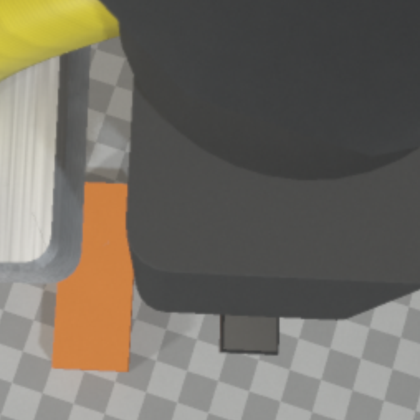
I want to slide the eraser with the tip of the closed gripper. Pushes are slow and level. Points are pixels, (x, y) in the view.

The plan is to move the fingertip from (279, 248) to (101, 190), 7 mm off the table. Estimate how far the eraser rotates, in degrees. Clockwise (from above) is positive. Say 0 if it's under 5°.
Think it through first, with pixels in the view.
In the view, it goes mostly left.
The center of mass is at (96, 276).
The push's line passes above the center of mass.
Pushing left, above the center of mass, turns it counterclockwise.
Answer: -25
